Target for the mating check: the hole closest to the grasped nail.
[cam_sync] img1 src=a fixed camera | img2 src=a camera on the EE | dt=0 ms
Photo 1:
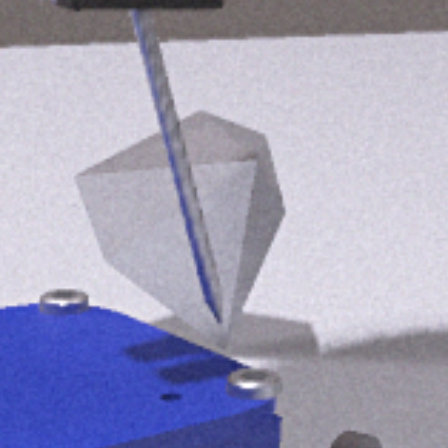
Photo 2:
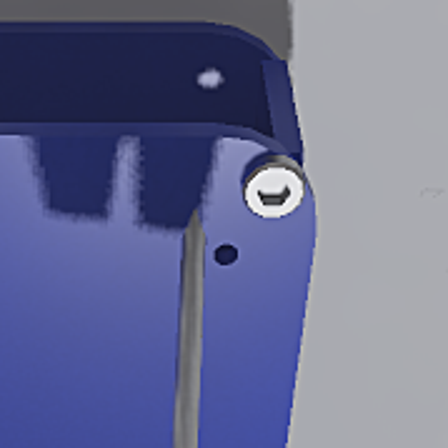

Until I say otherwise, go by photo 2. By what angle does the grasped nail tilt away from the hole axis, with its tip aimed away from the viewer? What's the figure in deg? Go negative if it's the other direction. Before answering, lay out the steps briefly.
Tip at [195, 210]
20 mm back along its center line: [187, 370]
If it were straight, that would be at [204, 325]
The difference has a component of 48.7 px away from the viewer
At about 8.32 px/mm, that's 48.7 / 8.32 = 5.9 mm
Its rear end leans asin(5.9 / 20) = 17° that way, so its tip points toward the viewer
Final answer: -17
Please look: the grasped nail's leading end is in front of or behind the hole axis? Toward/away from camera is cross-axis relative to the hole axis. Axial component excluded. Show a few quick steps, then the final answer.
Photo 2: tip at [195, 210], hole at [225, 254]
Photo 1: tip at [220, 323], hole at [170, 397]
Let g be the gap along the axis, d the offset away from photo 2's camera, and s the offset to the right in photo 2
s ≈ -2.8 mm
In photo 2 it looks -4.9 mm out along the axis: 0.56 g + 0.83 d + 0.01 s = -4.9
In photo 1 it looks 9.1 mm out along the axis: 0.95 g - 0.22 d - 0.24 s = 9.1
Solving: g = 6.5 mm, d = -10.3 mm
Final answer: in front
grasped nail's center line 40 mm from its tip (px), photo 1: [146, 36]
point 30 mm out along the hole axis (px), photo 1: [186, 158]
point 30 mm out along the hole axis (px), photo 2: [244, 429]
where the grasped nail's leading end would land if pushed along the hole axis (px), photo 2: [192, 177]
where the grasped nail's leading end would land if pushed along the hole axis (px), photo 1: [217, 373]
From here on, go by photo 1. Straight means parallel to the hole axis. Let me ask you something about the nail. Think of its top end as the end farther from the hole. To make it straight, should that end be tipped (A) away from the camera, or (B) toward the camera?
A
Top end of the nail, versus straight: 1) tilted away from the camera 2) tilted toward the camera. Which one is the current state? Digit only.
2
